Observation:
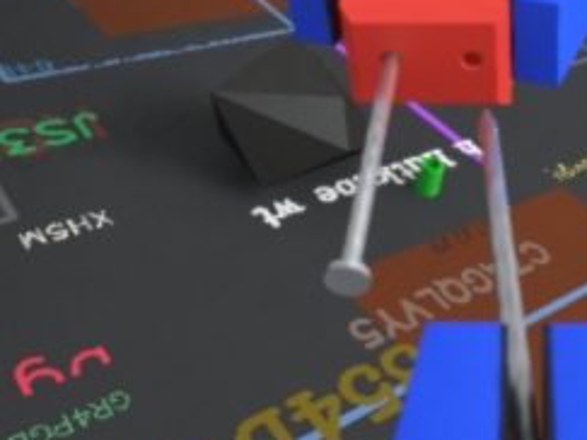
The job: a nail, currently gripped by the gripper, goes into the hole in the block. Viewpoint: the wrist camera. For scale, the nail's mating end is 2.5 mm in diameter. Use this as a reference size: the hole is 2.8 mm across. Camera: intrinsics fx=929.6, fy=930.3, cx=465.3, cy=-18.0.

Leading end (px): (485, 109)
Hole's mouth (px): (472, 60)
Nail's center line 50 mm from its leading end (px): (523, 410)
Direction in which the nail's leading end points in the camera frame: [-0.05, -0.43, 0.90]
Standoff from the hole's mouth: 1.06 cm
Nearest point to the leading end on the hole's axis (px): (467, 109)
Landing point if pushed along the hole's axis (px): (488, 60)
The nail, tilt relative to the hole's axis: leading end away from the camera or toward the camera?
Away
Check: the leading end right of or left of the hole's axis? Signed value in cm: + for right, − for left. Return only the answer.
+0.25
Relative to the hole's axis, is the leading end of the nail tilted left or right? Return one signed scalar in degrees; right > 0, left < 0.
-6
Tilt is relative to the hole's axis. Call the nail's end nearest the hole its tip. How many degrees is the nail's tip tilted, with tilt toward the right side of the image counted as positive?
-6°
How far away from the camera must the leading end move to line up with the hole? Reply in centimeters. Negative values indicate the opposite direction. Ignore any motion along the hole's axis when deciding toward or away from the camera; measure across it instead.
+0.03
